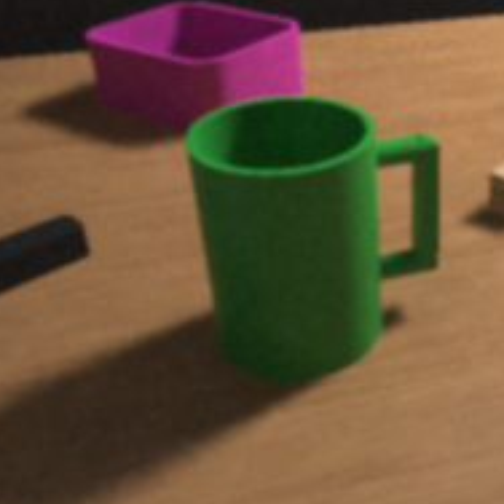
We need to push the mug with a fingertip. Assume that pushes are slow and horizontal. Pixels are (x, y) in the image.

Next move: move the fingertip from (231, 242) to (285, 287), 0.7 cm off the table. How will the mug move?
It slides along with almost no turn.
